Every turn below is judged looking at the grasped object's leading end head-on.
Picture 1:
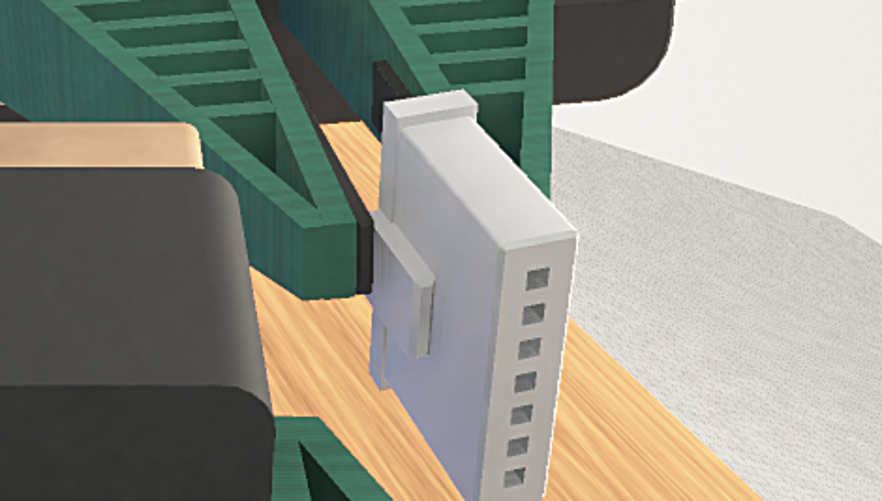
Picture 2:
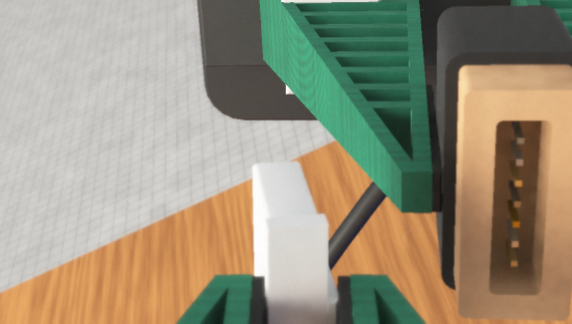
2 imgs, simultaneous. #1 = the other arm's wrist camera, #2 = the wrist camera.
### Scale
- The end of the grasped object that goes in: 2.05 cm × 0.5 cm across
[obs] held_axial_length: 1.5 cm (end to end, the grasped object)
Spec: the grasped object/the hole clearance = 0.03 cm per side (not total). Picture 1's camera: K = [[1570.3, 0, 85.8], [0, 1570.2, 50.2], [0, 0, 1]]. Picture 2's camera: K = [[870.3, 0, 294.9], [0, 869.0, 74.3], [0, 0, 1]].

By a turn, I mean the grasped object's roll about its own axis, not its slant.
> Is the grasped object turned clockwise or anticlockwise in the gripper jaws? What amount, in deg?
0.1° anticlockwise
